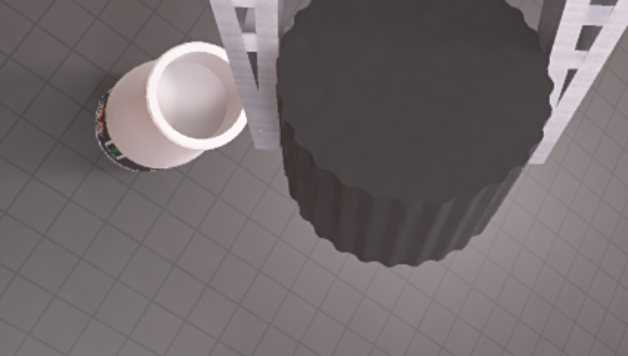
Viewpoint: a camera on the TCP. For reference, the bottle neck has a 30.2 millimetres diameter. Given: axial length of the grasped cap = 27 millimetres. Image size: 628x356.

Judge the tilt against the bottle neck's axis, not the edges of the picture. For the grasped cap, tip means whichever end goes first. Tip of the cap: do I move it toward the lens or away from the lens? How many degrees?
Toward the lens, 16°
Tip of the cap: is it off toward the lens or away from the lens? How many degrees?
Away from the lens, 16°
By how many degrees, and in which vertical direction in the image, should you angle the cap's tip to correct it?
27° up
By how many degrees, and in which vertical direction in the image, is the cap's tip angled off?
27° down
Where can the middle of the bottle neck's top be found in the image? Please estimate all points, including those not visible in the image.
[201, 95]
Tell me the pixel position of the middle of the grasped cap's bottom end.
[394, 158]
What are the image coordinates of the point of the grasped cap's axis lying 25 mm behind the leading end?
[413, 79]
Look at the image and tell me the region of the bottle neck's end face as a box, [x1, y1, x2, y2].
[148, 43, 250, 146]
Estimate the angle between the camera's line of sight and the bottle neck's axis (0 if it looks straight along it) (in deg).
17 deg
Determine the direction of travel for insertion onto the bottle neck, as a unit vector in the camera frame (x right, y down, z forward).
[-0.42, 0.10, 0.90]
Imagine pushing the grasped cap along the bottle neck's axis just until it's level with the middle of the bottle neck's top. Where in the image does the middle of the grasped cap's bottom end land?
[221, 177]
